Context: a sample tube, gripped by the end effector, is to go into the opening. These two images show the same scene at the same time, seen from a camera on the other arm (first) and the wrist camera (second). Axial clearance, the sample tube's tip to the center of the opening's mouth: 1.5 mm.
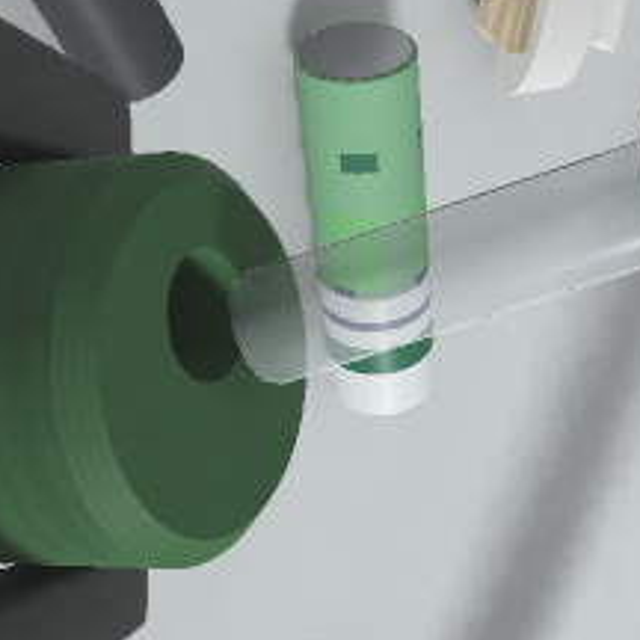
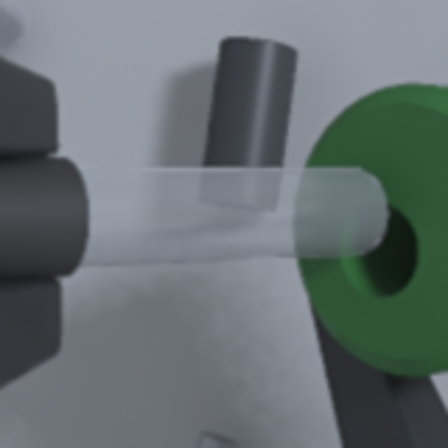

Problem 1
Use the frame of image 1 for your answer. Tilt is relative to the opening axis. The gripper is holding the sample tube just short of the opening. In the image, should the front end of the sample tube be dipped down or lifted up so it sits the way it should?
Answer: up

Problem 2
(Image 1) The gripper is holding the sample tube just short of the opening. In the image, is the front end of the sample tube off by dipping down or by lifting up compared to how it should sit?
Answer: down

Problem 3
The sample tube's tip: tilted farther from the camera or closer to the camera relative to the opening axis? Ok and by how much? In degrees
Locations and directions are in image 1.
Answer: 10° closer

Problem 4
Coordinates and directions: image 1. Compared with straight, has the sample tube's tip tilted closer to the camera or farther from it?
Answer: Closer to the camera.

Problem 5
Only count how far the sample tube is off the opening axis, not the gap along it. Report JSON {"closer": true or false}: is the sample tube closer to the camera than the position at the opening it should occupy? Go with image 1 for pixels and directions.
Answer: {"closer": false}
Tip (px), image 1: [254, 331]
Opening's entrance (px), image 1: [208, 315]
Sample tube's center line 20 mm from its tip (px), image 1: [482, 256]
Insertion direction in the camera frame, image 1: [-0.94, 0.03, 0.34]
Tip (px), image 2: [363, 212]
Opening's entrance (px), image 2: [379, 250]
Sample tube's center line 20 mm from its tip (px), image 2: [206, 214]
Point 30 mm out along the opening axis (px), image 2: [197, 266]
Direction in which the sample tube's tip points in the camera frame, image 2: [0.74, 0.00, 0.67]
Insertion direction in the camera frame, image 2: [0.50, 0.00, 0.87]
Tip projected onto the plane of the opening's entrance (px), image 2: [371, 211]
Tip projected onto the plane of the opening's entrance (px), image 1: [238, 331]
